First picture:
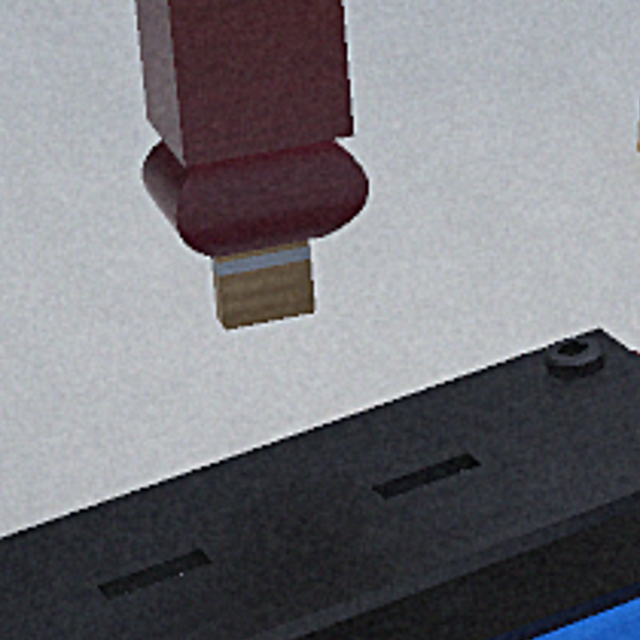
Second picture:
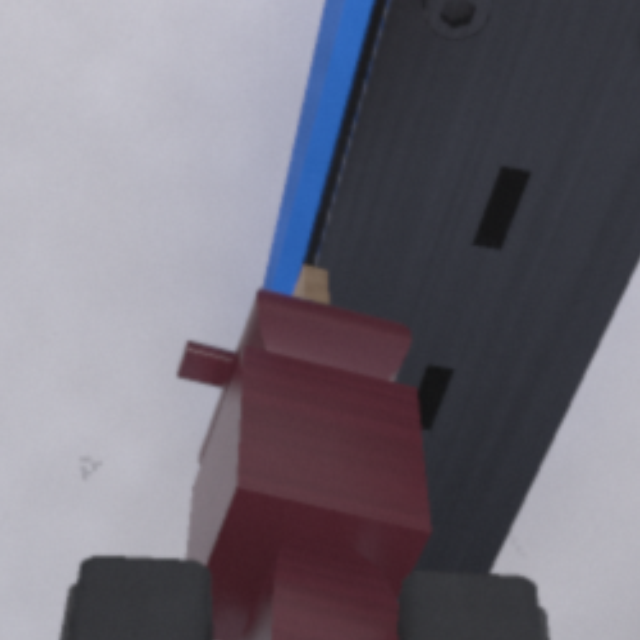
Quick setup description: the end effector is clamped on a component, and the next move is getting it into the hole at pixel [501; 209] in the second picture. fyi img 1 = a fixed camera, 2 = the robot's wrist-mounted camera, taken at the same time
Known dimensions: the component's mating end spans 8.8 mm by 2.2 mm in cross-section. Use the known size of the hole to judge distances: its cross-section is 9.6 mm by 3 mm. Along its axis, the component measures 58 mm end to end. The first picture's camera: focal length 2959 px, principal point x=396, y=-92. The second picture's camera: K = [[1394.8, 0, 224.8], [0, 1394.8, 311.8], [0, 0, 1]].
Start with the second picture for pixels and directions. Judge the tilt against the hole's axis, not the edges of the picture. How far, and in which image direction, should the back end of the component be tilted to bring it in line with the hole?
1.6° to the left
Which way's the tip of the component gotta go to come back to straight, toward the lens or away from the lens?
Toward
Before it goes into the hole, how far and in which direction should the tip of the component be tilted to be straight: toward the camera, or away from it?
4.9° toward the camera
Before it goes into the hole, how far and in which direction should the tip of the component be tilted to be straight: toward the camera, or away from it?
4.9° toward the camera
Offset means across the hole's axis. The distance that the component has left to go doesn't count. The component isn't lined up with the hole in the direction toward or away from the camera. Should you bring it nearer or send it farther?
Nearer
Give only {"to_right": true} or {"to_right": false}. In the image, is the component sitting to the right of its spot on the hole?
{"to_right": false}
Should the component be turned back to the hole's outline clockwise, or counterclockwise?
counterclockwise
